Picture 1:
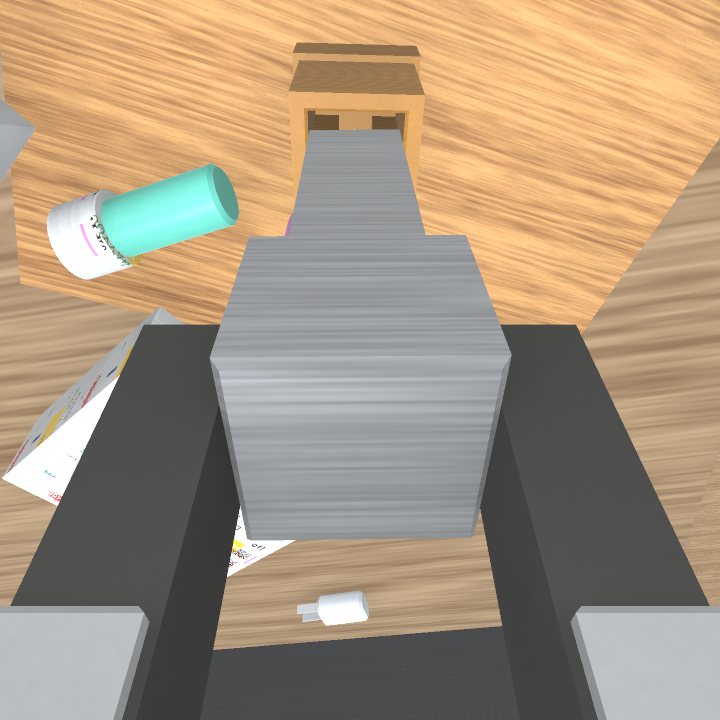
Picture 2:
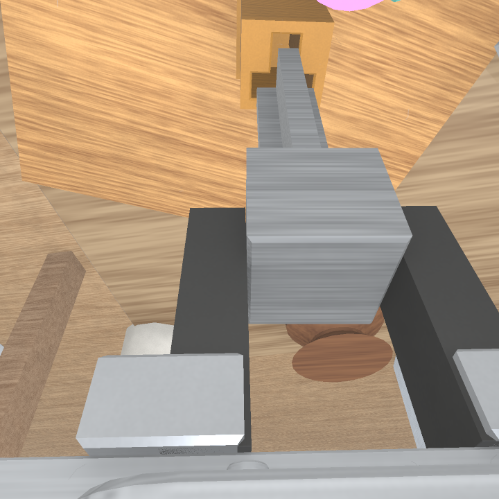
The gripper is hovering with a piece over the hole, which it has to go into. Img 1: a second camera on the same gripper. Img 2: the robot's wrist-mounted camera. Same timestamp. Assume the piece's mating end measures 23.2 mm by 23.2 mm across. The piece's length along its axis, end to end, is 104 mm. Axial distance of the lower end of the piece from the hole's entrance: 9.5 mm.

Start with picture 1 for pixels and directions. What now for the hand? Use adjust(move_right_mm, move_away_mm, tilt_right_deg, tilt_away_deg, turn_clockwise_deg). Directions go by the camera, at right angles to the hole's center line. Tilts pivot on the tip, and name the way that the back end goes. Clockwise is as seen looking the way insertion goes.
adjust(0.2, 0.0, 0, 2, 2)
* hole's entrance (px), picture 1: (355, 161)
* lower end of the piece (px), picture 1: (354, 174)
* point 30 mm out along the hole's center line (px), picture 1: (355, 206)
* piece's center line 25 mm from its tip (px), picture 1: (355, 211)
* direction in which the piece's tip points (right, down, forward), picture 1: [-0.01, -0.61, 0.79]
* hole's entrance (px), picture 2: (283, 69)
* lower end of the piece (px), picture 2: (285, 78)
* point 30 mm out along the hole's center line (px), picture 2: (290, 101)
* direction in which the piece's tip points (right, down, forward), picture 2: [-0.01, -0.75, 0.66]
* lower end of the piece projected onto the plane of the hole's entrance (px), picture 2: (284, 69)
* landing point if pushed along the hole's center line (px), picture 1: (354, 161)
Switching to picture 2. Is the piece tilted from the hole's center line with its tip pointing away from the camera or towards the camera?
towards
